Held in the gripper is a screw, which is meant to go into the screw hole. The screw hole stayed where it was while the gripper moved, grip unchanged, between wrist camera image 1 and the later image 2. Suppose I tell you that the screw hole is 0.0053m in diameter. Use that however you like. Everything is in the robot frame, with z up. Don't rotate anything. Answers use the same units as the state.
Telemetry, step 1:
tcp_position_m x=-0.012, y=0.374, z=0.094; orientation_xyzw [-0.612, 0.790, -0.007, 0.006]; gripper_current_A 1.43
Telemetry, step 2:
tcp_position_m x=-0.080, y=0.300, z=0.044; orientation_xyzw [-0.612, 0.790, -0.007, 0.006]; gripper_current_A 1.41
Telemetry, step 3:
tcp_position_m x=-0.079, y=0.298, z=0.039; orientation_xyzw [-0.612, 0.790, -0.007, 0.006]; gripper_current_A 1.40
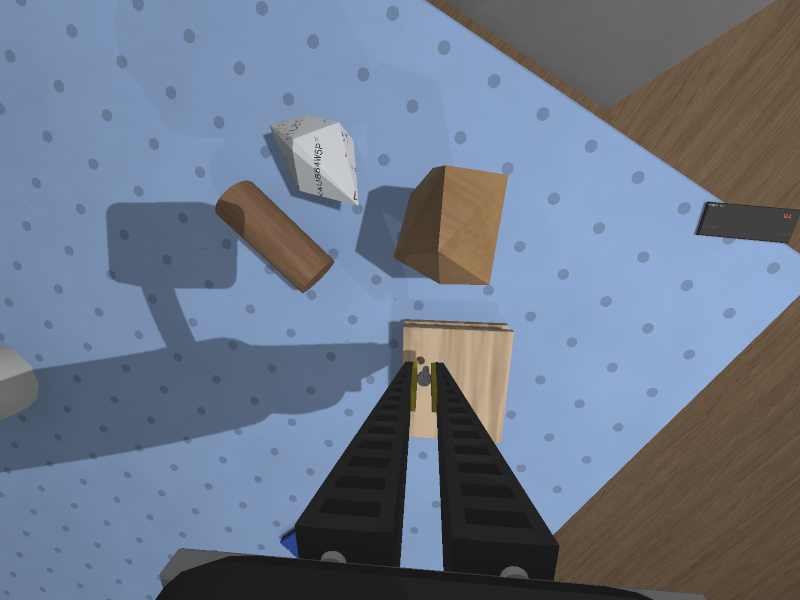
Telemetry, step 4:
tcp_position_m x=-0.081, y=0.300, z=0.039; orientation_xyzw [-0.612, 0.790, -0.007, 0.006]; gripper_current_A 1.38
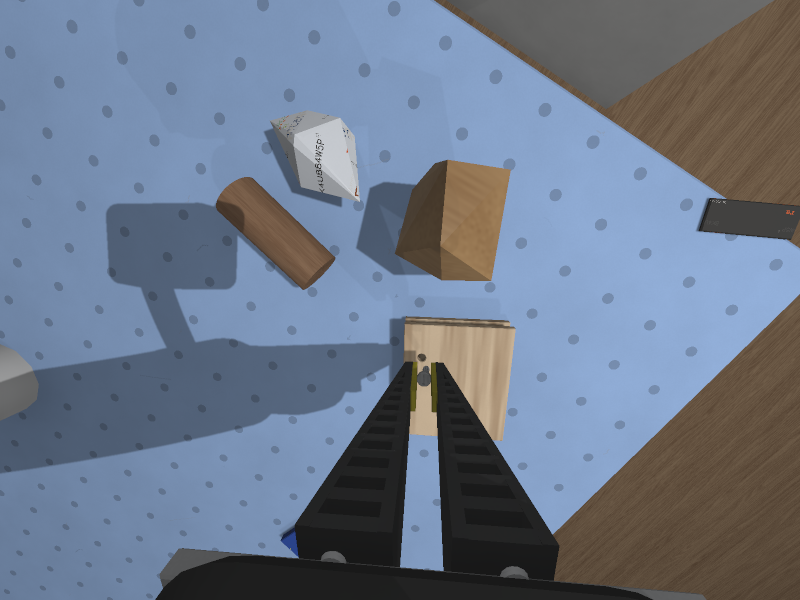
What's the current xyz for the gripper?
x=-0.081, y=0.300, z=0.039
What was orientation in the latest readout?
[-0.612, 0.790, -0.007, 0.006]
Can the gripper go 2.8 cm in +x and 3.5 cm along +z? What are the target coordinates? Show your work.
Now at x=-0.081, y=0.300, z=0.039
Move by x=0.028, y=0.000, z=0.035
x: -0.081 + 0.028 = -0.053
y: 0.300 + 0.000 = 0.300
z: 0.039 + 0.035 = 0.074
=> x=-0.053, y=0.300, z=0.074
